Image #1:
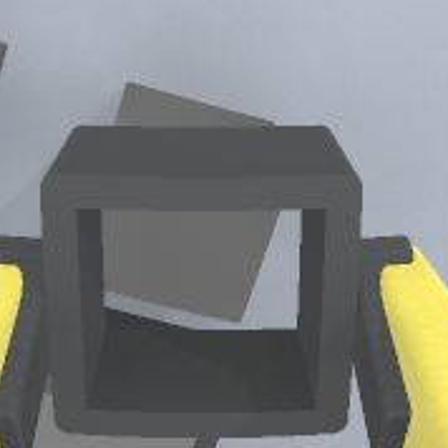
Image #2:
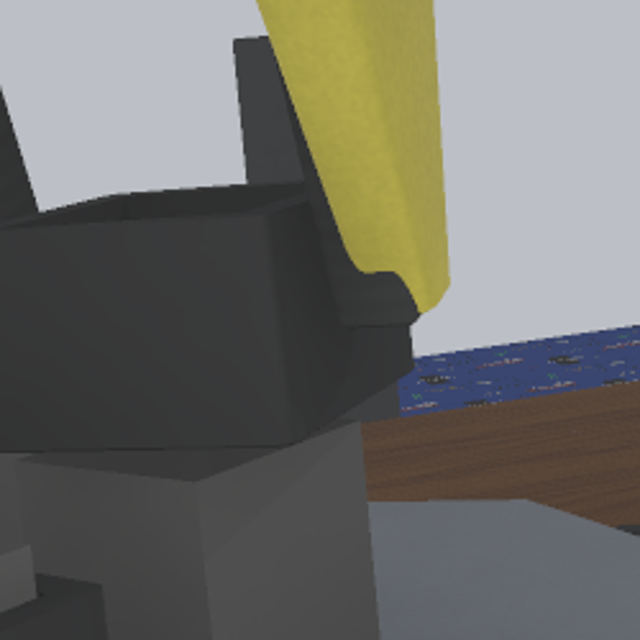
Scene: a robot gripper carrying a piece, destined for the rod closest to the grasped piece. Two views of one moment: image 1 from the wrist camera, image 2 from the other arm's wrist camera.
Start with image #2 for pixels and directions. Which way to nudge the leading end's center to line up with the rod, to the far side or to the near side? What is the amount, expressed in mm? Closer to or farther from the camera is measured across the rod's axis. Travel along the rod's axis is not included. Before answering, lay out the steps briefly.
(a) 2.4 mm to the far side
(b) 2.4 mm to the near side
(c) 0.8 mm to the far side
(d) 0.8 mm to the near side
Image #2: leading end at (205, 409), rod at (189, 440)
Image #1: leading end at (201, 246), rod at (179, 228)
Let g be the gap along the axis, d the offset away from image #2's camera, and s the offset to the right in image #2
s ≈ 1.9 mm
In image #2 it looks 2.8 mm out along the axis: 0.97 g + 0.22 d = 2.8
In image #1 it looks 2.4 mm out along the axis: 0.38 g - 0.81 d - 0.44 s = 2.4
Solving: g = 3.4 mm, d = -2.4 mm
Answer: a
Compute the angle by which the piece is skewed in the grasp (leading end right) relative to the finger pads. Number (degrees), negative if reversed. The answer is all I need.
0
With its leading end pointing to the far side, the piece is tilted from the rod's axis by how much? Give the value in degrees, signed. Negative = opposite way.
-1
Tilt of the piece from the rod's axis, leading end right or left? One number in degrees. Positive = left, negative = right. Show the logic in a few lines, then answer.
Leading end at (205, 409)
20 mm back along its center line: (179, 204)
If it were straight, that would be at (183, 204)
The difference has a component of 4.1 px left
At about 10.58 px/mm, that's 4.1 / 10.58 = 0.4 mm
Its rear end leans asin(0.4 / 20) = 1° that way, so its leading end points right
Answer: -1
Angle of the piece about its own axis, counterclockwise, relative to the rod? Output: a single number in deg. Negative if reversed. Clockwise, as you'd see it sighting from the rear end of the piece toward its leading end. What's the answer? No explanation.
16
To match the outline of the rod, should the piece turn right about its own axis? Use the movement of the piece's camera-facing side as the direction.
No
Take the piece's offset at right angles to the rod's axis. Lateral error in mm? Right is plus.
1.9 mm
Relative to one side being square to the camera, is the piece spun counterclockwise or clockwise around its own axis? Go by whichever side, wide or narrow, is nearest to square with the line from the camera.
Clockwise
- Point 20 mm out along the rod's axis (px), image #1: (179, 295)
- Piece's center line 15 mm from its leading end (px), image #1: (201, 297)
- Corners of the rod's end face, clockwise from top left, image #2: (13, 460), (183, 404), (360, 420), (195, 482)
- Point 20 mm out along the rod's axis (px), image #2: (167, 239)
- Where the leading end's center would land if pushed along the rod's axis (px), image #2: (209, 443)
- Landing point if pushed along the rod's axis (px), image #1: (200, 236)
